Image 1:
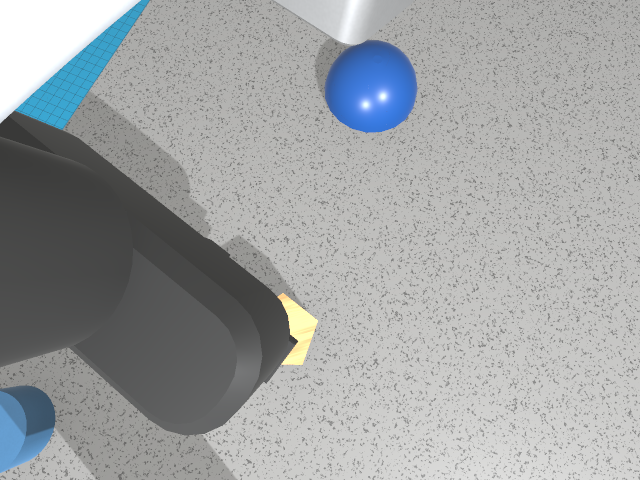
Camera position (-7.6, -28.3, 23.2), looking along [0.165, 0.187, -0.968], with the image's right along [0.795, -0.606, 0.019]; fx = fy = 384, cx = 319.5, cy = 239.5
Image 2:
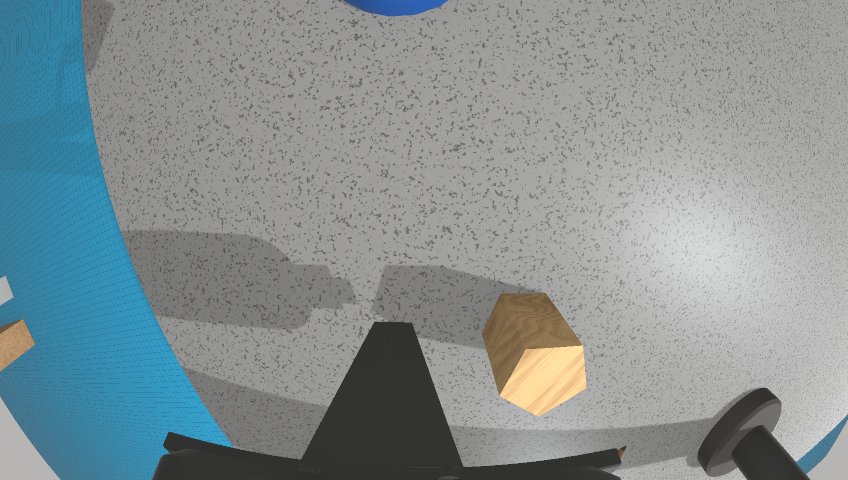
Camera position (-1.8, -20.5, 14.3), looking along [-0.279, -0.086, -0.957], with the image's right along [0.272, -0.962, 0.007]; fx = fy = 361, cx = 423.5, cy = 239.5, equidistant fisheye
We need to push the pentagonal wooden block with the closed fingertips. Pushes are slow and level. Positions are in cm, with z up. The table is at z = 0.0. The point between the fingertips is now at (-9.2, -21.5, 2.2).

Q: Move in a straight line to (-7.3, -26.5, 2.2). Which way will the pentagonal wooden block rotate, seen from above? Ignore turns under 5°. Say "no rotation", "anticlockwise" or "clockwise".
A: clockwise

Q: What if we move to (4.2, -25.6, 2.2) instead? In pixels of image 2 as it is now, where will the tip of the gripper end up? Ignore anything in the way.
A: (602, 25)
